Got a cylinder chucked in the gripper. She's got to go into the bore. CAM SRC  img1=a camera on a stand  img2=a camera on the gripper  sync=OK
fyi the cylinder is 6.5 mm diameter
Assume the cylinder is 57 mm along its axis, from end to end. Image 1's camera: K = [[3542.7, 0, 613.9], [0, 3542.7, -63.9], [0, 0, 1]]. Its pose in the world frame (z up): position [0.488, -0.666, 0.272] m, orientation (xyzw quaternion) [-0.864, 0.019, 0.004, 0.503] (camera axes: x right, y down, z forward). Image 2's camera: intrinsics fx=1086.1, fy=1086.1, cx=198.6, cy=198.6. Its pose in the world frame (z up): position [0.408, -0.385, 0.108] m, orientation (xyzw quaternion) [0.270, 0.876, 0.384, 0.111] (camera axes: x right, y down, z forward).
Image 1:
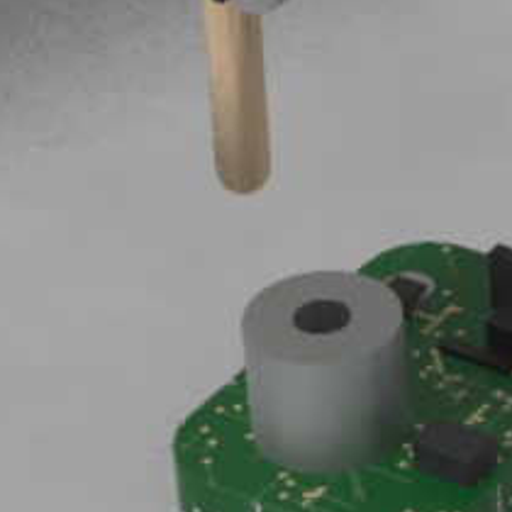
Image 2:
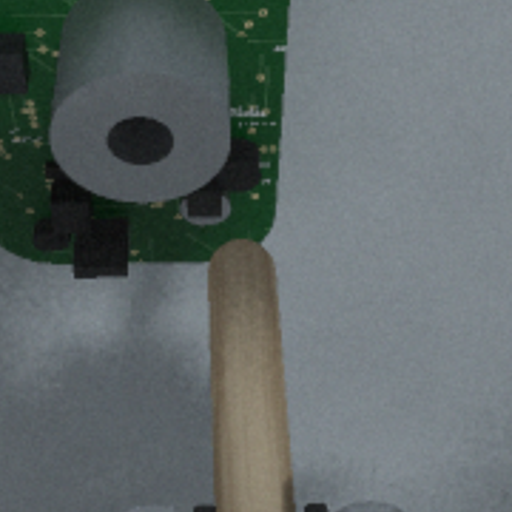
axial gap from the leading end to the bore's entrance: 14.8 mm
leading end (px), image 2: (240, 247)

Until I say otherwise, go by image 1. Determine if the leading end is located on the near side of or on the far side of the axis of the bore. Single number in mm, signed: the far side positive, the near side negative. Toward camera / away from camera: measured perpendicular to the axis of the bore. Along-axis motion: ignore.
6.3

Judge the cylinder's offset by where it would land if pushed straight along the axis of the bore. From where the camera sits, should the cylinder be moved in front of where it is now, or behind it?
in front
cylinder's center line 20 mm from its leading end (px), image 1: (234, 42)
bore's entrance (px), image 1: (322, 316)
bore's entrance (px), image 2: (140, 141)
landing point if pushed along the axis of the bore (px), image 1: (254, 292)
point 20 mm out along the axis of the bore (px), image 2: (135, 291)
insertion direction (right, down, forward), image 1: [0.03, 0.87, 0.49]
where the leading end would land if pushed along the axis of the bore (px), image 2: (235, 140)

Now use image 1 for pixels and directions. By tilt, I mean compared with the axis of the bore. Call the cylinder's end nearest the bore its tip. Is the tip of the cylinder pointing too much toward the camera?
Yes

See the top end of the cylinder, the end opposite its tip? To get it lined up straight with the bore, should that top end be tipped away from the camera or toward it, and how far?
Toward the camera, 2 degrees.
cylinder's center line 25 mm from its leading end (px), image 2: (253, 489)
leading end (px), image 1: (244, 190)

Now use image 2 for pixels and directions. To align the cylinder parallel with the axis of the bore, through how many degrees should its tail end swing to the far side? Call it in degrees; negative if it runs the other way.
-2

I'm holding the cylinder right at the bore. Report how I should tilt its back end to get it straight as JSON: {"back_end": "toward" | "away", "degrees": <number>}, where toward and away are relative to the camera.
{"back_end": "toward", "degrees": 2}

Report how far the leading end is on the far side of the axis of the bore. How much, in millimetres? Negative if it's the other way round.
-0.1
